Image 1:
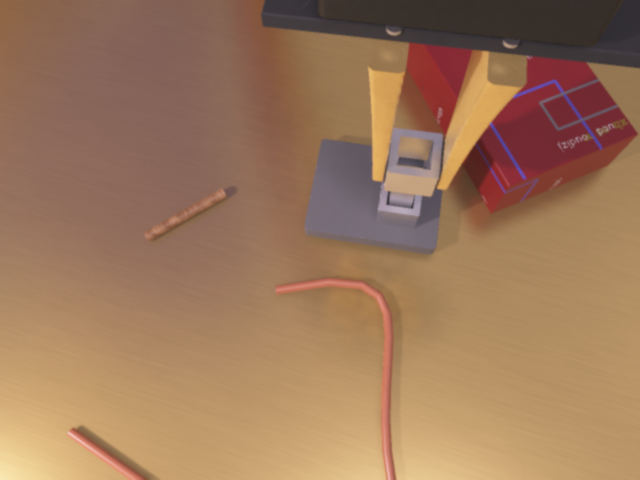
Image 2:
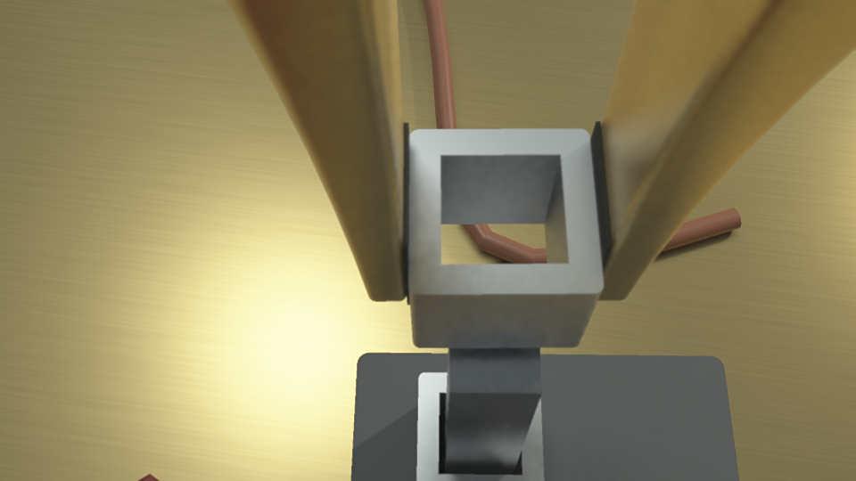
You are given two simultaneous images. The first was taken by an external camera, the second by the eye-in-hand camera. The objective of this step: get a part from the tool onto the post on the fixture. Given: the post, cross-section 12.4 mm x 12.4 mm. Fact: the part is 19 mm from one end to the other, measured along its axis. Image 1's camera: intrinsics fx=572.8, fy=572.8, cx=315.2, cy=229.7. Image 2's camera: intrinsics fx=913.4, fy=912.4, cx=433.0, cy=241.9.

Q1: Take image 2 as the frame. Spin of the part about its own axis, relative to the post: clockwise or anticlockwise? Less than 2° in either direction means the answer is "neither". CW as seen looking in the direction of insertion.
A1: neither

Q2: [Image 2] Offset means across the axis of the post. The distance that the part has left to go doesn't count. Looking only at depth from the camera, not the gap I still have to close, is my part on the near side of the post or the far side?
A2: It's on the far side.

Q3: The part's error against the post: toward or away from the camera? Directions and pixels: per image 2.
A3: Away
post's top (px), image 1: x=411, y=155
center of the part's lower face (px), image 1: x=409, y=172
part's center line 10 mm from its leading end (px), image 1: x=412, y=162
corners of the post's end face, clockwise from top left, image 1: x=400, y=142, x=425, y=145, x=423, y=168, x=397, y=164
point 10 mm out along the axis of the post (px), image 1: x=414, y=144
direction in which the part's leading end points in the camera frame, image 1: [0.03, 0.36, 0.93]
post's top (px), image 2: x=494, y=349
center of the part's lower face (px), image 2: x=493, y=271
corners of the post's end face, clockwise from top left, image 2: x=449, y=306, x=538, y=307, x=542, y=393, x=449, y=392
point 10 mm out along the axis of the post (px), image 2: x=499, y=322
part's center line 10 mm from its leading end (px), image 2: x=498, y=240
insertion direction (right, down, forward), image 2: [0.00, 0.44, 0.90]
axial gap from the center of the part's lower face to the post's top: 2.2 mm
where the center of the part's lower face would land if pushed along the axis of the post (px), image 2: x=492, y=278
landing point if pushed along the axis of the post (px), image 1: x=409, y=174
